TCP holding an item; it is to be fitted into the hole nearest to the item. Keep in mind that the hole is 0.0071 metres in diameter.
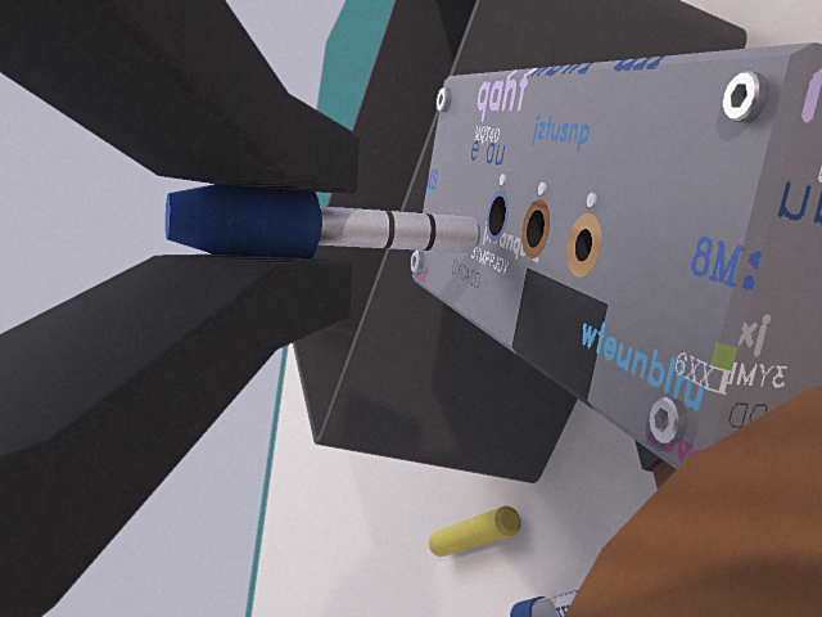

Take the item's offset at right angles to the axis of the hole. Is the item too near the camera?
No
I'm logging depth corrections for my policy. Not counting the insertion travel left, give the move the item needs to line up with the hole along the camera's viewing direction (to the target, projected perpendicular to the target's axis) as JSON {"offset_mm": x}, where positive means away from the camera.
{"offset_mm": -2}
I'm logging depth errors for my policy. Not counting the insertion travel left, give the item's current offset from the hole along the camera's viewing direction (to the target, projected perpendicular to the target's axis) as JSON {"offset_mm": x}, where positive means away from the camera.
{"offset_mm": 2}
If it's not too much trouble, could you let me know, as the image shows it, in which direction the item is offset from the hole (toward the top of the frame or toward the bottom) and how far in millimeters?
Toward the bottom of the frame, 4 mm
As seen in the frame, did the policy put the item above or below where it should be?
Below
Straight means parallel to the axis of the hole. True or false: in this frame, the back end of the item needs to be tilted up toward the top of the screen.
True
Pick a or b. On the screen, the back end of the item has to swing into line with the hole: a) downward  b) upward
b
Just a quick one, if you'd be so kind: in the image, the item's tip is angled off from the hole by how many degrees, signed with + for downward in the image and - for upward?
-3°
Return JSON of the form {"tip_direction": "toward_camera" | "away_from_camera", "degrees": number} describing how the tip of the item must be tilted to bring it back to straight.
{"tip_direction": "toward_camera", "degrees": 5}
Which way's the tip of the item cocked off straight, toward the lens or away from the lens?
Away
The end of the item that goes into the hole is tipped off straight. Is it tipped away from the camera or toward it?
away
